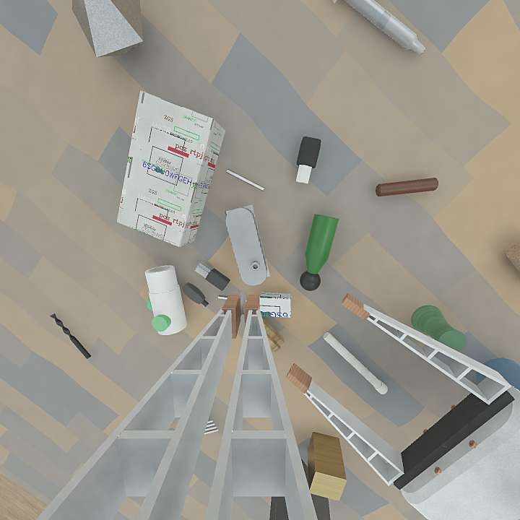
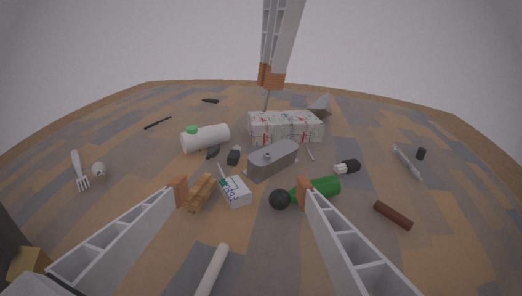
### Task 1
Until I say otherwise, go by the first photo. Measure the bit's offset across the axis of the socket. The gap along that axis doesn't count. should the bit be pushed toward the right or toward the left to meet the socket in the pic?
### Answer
toward the right
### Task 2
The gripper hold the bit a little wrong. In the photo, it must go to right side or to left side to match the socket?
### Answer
Right side
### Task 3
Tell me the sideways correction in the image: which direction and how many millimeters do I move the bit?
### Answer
Right, 4.8 mm
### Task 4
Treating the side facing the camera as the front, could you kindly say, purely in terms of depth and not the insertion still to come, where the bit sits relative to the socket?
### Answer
Behind it
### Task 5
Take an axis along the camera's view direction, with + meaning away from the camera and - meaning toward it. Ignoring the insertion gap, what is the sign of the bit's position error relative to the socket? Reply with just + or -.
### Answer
+
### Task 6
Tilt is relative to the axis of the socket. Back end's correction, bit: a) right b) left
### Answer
b
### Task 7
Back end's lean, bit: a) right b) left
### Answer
a
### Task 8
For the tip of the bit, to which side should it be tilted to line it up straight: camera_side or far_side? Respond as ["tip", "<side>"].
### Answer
["tip", "camera_side"]
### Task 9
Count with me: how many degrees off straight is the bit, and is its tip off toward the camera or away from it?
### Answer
3 degrees, away from the camera.
